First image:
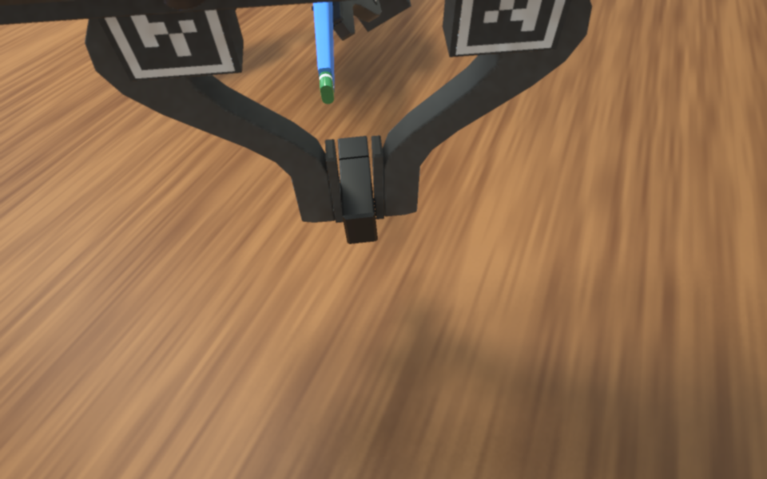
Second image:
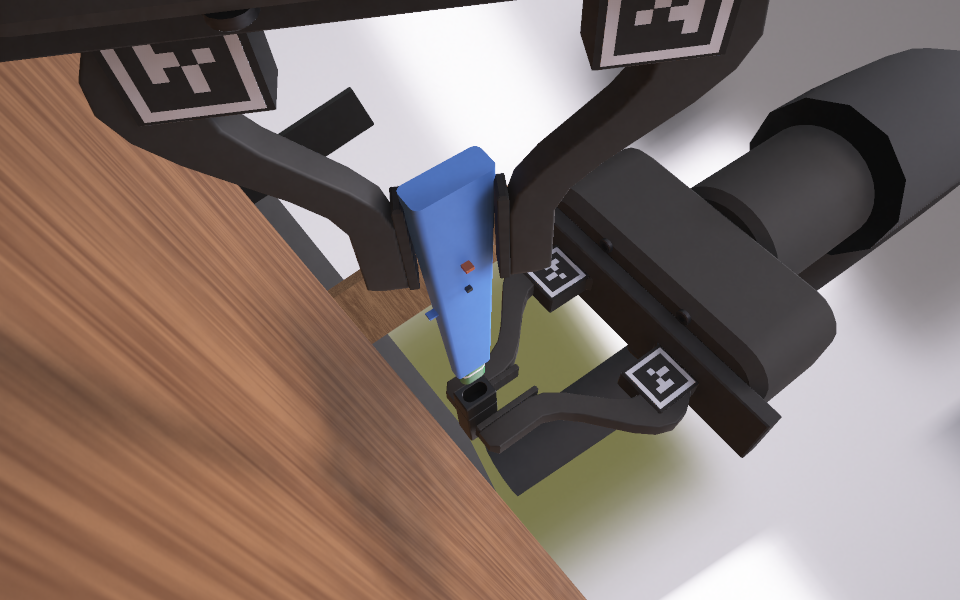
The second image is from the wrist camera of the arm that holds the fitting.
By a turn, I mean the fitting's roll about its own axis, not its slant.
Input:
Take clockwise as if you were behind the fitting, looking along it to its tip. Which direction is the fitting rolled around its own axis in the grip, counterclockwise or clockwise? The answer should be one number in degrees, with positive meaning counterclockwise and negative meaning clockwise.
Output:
+28

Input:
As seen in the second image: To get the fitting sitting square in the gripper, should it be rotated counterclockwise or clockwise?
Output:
clockwise

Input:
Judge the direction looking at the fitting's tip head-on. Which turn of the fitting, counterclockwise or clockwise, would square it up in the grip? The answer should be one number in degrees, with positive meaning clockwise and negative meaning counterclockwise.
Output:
-28
